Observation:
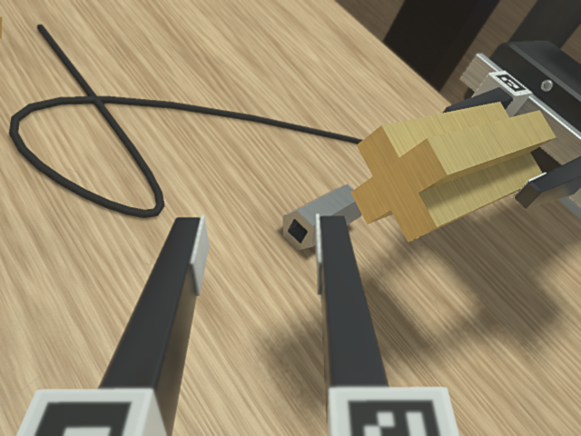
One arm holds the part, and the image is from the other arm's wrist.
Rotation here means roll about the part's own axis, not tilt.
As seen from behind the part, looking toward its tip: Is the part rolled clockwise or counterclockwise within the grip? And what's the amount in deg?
18.8° counterclockwise

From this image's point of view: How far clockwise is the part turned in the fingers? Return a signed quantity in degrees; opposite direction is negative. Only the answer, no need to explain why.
+18.8

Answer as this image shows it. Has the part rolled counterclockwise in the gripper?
No

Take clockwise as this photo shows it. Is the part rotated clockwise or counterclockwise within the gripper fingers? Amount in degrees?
18.8° clockwise
